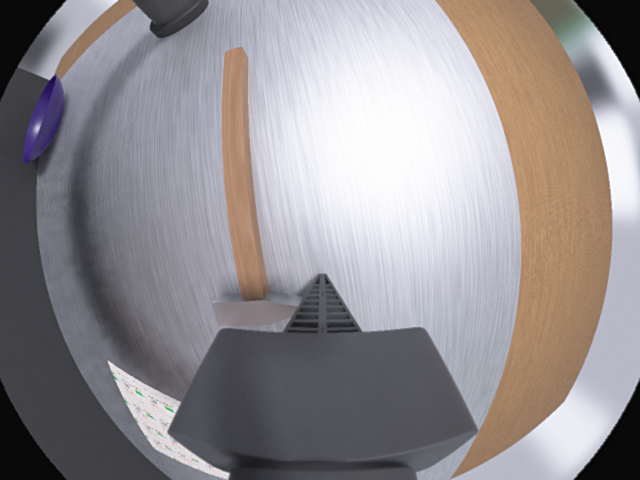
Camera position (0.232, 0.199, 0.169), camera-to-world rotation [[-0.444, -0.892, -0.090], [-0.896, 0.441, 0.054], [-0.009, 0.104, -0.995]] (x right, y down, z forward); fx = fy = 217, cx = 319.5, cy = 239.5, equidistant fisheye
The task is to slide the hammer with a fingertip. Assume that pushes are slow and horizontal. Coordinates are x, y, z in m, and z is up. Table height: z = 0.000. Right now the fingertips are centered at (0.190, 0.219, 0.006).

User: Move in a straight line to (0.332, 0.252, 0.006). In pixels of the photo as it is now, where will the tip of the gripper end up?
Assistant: (212, 142)

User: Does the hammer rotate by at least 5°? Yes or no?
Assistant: Yes
